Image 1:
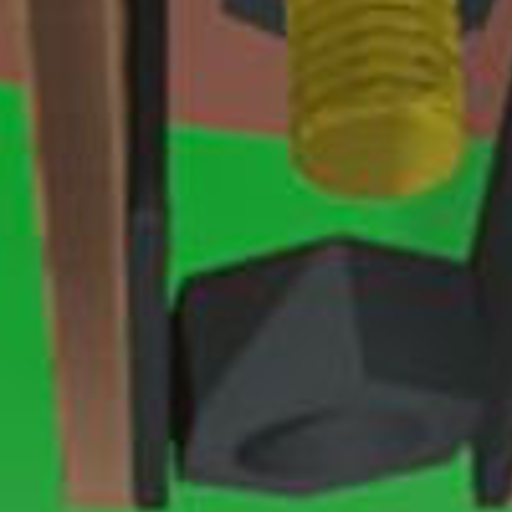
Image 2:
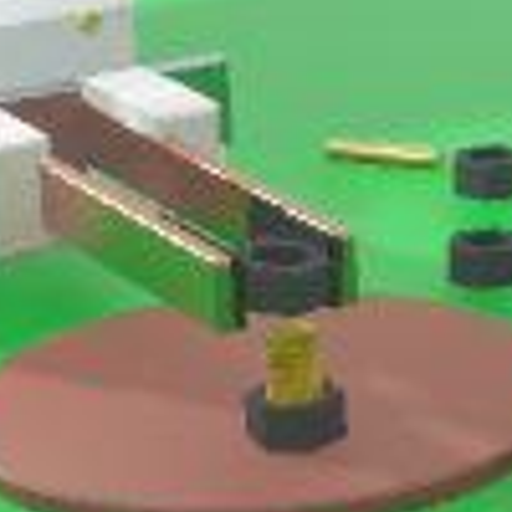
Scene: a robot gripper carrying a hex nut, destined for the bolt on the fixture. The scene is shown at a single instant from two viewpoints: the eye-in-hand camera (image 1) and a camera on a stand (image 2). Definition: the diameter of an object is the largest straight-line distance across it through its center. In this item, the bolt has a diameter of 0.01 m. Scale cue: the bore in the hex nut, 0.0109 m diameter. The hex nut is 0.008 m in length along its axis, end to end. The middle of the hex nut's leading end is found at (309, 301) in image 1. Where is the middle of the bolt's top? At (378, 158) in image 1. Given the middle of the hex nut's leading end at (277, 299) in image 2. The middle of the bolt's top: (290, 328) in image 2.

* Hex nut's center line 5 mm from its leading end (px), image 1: (322, 384)
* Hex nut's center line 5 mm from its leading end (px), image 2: (279, 273)
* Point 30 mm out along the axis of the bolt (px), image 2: (279, 169)
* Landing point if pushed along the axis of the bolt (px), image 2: (279, 337)
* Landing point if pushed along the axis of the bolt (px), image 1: (305, 189)

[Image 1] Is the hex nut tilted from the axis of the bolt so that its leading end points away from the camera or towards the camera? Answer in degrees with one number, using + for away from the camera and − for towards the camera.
-6

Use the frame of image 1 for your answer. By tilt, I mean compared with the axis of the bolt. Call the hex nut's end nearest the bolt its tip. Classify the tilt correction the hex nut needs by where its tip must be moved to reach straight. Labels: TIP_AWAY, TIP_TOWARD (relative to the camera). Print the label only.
TIP_AWAY

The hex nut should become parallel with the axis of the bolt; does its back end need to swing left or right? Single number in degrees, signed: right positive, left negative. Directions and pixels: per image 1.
-5

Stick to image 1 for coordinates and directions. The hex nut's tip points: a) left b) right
a

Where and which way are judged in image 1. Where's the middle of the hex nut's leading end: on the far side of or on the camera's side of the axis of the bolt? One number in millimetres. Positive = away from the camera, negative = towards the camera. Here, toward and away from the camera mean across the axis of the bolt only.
3.0

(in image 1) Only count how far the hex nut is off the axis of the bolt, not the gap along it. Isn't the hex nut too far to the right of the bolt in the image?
No
